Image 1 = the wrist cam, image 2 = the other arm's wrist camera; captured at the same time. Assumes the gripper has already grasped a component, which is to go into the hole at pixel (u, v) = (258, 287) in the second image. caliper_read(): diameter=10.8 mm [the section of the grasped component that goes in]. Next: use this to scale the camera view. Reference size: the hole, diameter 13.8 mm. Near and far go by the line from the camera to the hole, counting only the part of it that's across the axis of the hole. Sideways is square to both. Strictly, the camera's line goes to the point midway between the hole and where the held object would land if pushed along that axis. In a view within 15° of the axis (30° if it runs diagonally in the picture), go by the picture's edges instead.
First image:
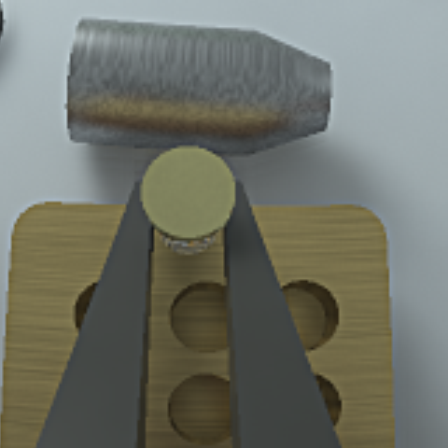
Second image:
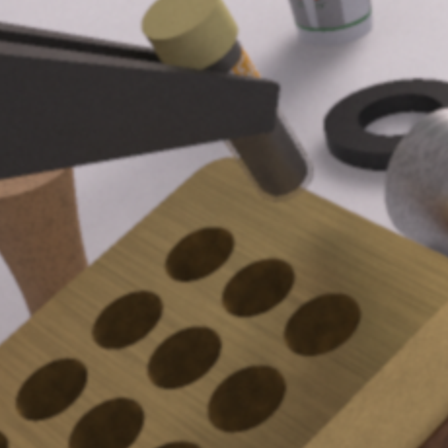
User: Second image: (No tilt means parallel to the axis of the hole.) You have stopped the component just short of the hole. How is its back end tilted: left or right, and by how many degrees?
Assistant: Left, 2°
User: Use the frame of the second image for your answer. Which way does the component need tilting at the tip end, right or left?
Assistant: Left
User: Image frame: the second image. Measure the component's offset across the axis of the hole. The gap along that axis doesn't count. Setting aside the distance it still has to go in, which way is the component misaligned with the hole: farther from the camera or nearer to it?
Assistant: Farther
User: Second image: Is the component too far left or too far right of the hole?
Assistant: right
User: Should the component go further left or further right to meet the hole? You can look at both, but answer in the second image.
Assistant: left
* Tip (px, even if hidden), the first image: (188, 225)
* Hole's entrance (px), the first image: (206, 317)
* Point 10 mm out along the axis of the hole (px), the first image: (208, 313)
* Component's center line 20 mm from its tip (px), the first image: (188, 209)
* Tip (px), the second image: (287, 181)
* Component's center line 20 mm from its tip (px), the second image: (233, 96)
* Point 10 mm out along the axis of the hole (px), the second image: (232, 247)
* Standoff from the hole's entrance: 9.6 mm
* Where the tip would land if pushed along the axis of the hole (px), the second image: (309, 220)
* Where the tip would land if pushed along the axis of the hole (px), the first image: (188, 233)
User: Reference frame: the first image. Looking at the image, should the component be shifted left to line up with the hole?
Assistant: No
